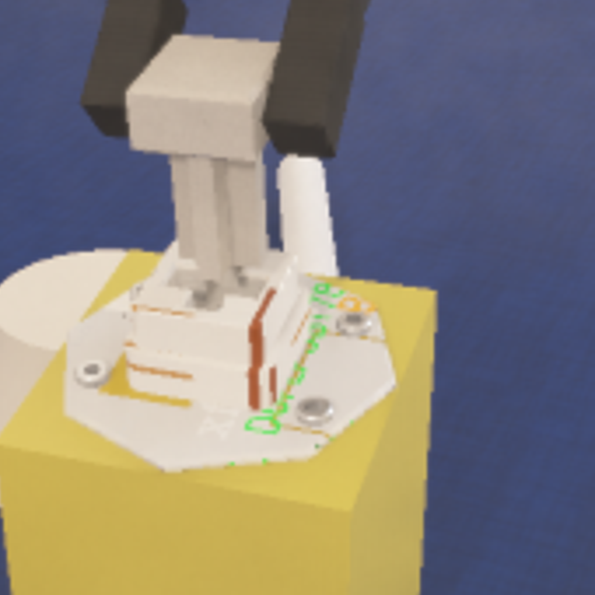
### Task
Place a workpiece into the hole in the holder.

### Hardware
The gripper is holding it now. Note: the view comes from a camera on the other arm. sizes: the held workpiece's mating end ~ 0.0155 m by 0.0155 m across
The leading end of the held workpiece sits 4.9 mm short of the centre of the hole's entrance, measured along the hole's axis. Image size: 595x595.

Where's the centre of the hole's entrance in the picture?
x=215, y=280
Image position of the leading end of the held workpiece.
x=223, y=257
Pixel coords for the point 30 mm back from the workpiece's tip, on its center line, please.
x=212, y=108
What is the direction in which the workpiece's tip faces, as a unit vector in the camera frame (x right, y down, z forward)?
[0.09, 0.80, 0.59]
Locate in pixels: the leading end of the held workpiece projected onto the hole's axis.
x=213, y=257
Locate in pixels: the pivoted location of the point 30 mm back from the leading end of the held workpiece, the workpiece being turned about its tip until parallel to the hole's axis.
x=212, y=108
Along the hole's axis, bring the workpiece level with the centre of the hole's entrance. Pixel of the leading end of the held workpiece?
x=225, y=279
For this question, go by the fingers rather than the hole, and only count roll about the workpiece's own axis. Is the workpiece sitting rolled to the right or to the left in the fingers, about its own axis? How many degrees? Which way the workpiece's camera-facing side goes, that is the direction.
0 deg
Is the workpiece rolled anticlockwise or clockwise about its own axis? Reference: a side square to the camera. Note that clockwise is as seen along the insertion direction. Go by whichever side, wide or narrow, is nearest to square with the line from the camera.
clockwise
